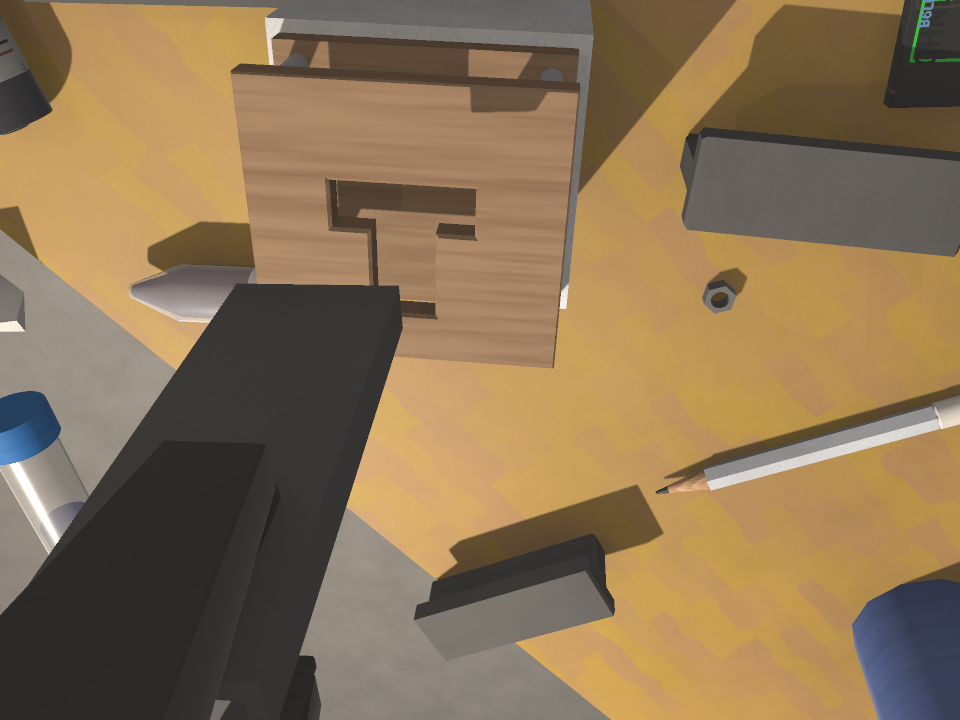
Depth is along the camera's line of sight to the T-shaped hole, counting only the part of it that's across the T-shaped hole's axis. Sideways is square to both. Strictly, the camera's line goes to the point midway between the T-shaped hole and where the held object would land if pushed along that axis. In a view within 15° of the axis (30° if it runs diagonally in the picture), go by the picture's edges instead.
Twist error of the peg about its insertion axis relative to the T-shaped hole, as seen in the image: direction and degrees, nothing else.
counterclockwise 4°

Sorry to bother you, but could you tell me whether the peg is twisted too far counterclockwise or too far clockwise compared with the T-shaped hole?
Counterclockwise

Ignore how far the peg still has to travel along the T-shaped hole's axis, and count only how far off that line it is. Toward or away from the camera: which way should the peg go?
Toward the camera

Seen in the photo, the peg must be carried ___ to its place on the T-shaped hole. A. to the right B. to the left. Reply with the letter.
A

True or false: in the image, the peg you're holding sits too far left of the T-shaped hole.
True
